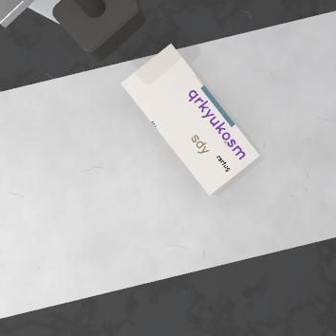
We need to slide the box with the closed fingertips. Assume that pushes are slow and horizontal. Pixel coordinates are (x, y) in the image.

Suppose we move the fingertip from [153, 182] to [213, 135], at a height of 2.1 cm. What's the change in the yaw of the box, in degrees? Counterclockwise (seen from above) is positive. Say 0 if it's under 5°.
20
